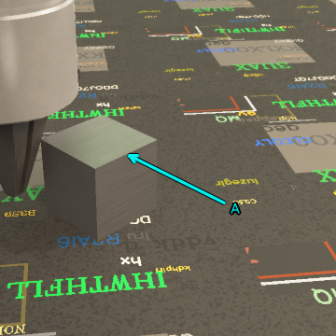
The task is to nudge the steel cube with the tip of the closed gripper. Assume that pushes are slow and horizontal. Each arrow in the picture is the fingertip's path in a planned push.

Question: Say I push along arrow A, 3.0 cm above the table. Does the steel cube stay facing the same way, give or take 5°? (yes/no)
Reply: no
